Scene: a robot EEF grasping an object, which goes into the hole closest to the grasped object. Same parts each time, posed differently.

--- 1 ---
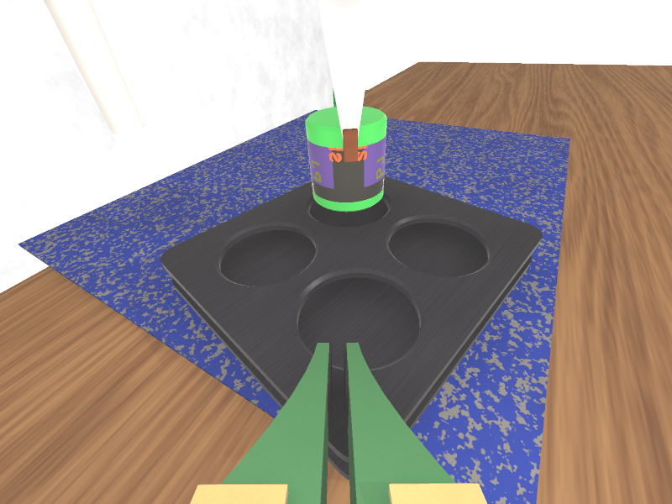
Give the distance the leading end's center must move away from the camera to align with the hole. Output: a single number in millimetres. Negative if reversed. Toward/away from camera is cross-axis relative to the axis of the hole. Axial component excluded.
0.0
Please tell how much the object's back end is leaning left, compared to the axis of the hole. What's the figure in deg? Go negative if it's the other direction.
0
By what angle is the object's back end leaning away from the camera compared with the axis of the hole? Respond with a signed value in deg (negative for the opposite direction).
0
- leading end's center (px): (348, 195)

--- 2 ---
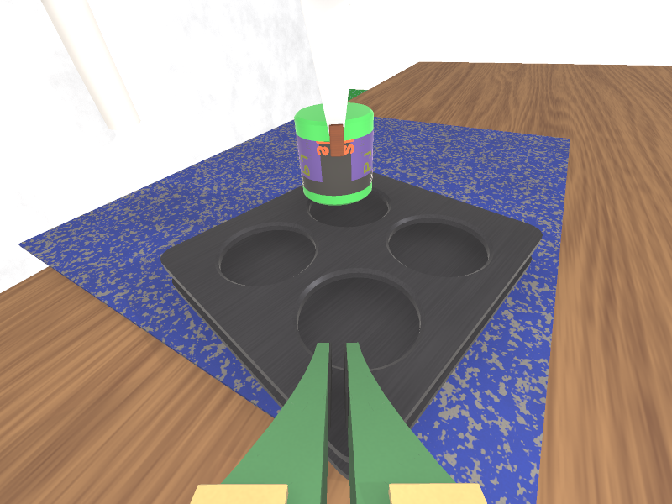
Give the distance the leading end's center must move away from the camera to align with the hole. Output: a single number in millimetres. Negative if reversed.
-6.9
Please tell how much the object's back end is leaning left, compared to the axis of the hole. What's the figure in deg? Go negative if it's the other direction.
0
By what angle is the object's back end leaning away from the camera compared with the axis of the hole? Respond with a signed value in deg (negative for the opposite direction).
1
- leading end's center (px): (337, 189)

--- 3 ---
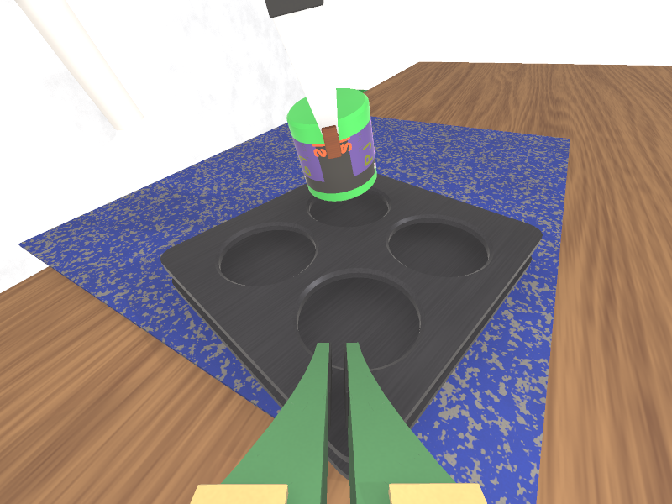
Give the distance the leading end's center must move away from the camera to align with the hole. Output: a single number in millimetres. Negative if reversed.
-7.2
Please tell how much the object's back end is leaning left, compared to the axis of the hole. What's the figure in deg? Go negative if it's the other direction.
8
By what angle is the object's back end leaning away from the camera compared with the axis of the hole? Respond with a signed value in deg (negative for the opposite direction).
-9
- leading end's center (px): (342, 180)

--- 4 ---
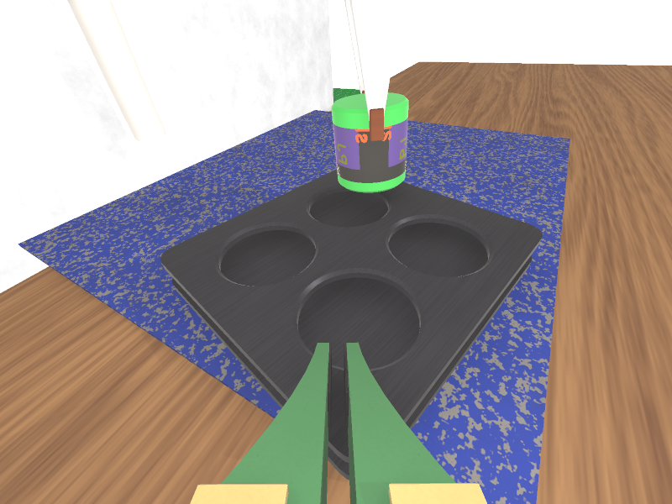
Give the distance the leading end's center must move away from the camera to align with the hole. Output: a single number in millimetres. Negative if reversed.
-18.8
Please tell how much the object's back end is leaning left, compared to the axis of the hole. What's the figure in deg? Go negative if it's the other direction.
2
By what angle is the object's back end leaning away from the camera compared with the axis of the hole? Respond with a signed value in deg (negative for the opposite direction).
1
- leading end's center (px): (371, 178)

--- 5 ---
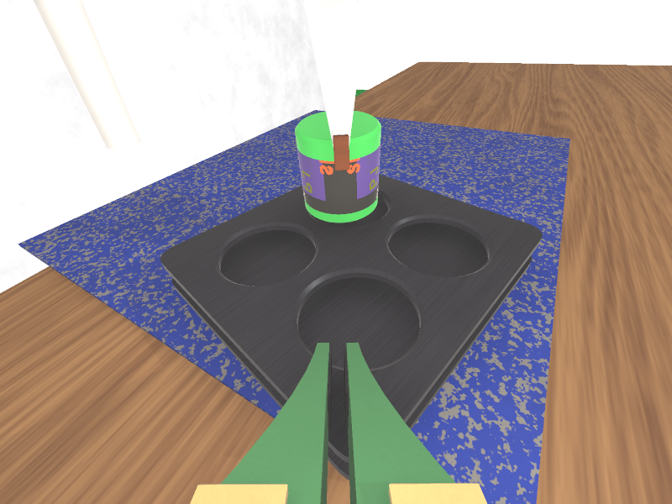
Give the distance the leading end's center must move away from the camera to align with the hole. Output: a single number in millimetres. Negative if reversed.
10.7
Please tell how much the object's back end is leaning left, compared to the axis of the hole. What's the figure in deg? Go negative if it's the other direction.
0
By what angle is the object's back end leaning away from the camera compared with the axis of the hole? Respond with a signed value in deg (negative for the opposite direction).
-4
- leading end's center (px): (341, 202)

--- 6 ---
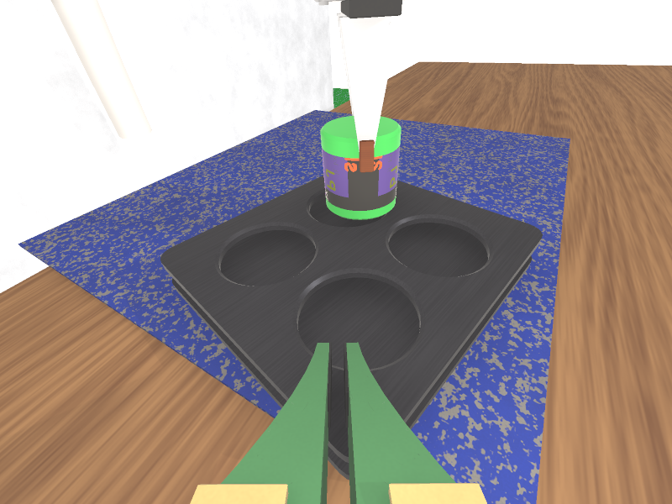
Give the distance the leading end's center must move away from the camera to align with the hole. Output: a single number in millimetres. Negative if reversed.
0.7
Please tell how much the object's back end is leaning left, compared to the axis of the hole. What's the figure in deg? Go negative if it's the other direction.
0
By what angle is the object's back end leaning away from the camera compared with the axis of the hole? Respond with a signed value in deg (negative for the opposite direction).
0
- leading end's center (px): (360, 202)

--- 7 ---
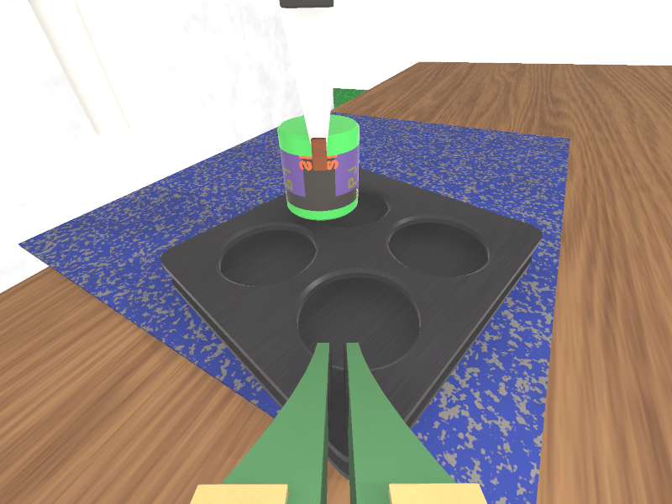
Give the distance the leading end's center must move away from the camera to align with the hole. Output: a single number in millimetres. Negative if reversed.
4.9
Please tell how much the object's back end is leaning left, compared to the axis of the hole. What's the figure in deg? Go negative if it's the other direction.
-2
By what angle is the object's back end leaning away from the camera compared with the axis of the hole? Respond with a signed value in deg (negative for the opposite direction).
1
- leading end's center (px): (322, 203)
